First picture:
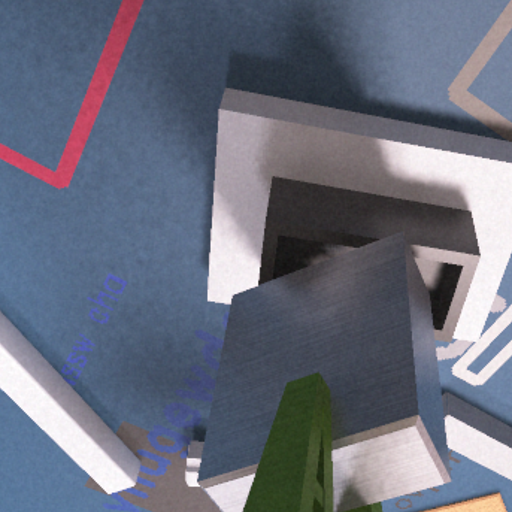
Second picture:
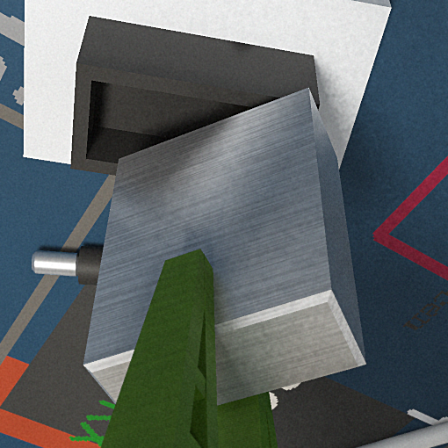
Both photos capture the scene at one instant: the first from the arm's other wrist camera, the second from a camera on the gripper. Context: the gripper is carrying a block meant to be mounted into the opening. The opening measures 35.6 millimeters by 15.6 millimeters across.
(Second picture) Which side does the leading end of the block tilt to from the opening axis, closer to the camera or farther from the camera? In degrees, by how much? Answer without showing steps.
0°
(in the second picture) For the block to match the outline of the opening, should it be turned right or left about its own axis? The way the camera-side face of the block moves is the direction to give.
Right
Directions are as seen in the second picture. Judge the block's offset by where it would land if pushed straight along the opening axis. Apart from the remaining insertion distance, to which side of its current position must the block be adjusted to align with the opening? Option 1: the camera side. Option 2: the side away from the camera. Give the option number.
1
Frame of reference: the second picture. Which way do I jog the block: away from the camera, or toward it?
toward
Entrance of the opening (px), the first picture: (364, 285)
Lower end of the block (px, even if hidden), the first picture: (331, 292)
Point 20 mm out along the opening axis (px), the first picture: (365, 348)
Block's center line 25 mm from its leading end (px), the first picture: (327, 376)
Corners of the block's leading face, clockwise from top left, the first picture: (239, 294), (399, 234), (423, 289), (269, 343)
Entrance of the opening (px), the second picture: (191, 137)
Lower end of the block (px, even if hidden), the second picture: (228, 155)
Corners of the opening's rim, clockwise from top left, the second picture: (91, 80), (301, 115), (281, 189), (85, 158)
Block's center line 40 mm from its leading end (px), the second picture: (225, 317)
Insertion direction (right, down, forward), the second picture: [0.00, -0.72, 0.70]
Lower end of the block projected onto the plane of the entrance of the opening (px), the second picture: (228, 142)
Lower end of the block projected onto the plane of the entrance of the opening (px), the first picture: (331, 280)
